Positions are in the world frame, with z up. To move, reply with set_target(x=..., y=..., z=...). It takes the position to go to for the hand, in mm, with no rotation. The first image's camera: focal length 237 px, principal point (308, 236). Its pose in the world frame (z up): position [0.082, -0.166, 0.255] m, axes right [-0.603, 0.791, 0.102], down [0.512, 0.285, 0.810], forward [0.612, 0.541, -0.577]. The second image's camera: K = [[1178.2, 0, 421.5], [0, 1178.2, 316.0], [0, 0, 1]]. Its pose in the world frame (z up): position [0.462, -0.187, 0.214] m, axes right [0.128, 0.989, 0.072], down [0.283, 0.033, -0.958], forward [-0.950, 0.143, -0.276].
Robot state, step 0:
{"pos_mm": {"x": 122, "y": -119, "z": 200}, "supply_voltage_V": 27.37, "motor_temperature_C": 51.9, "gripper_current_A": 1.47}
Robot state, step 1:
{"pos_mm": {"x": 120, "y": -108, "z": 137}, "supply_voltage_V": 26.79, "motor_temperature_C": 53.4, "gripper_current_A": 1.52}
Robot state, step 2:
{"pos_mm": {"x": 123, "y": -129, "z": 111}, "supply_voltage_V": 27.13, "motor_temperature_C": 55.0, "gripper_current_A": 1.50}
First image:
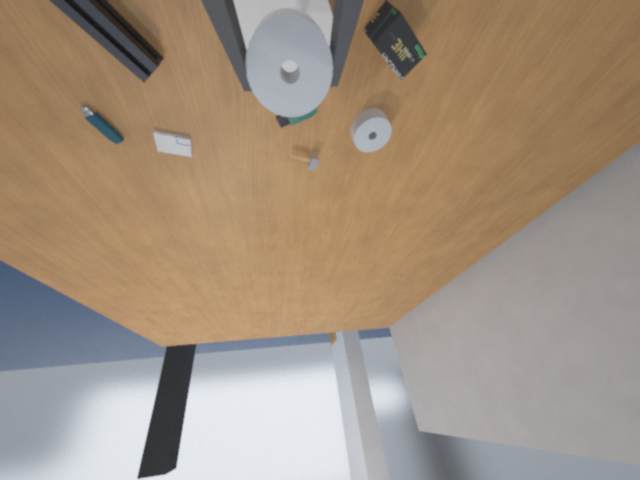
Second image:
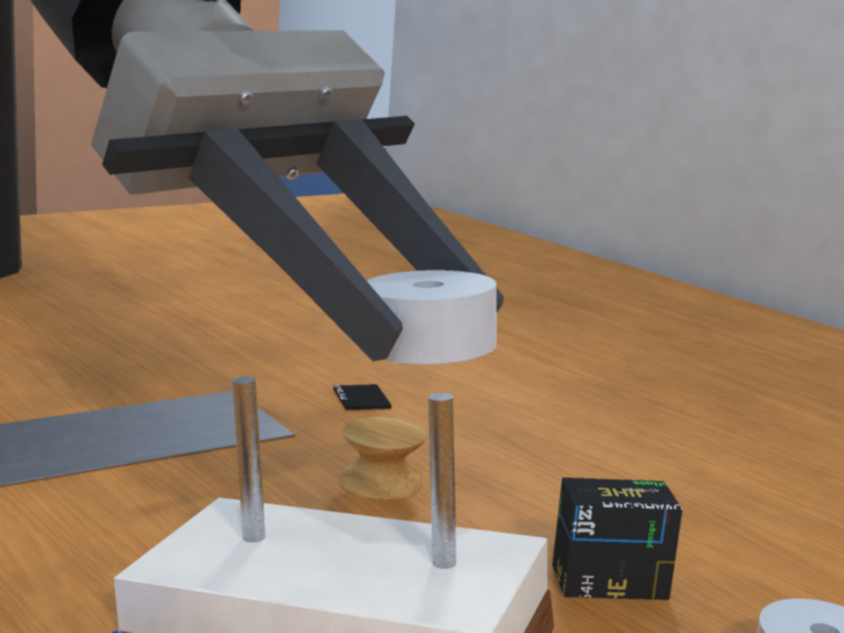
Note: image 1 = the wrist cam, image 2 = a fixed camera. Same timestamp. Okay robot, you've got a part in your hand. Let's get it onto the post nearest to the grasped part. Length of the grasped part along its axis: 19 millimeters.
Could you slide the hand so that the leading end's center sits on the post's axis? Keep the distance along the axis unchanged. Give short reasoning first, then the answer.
Now at {"x": 123, "y": -129, "z": 111}
Move by {"x": -3, "y": 3, "z": 0}
x: 123 - 3 = 120
y: -129 + 3 = -126
z: 111 + 0 = 111
Answer: set_target(x=120, y=-126, z=111)
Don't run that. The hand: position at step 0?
{"x": 122, "y": -119, "z": 200}
